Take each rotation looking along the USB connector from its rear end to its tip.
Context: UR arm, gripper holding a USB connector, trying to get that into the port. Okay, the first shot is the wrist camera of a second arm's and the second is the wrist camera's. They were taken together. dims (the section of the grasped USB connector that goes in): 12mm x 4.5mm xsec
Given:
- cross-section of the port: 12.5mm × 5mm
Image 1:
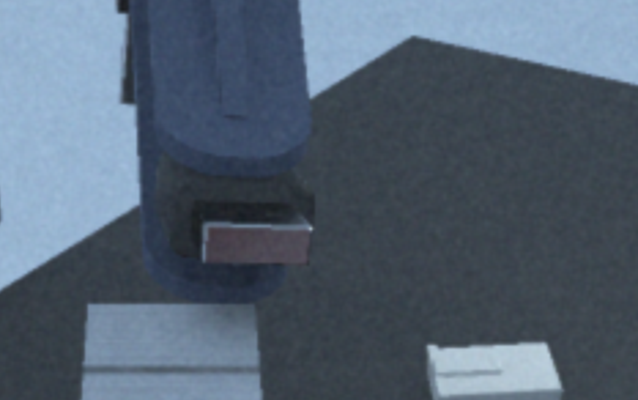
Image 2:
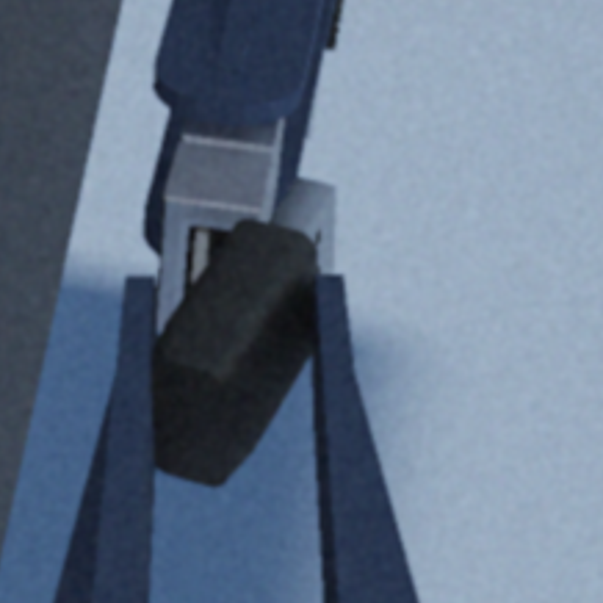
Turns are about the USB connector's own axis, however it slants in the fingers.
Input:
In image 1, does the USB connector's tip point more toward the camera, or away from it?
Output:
Toward

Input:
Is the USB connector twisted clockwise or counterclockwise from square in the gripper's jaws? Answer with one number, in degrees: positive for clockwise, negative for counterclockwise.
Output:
-0.3
